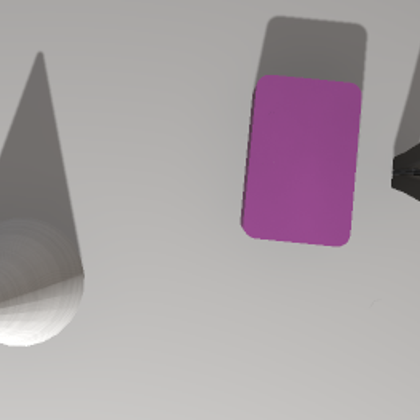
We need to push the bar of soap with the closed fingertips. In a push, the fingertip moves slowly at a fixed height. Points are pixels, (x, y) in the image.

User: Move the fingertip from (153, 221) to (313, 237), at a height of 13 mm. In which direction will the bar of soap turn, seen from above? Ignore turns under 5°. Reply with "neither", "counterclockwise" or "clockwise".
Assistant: counterclockwise
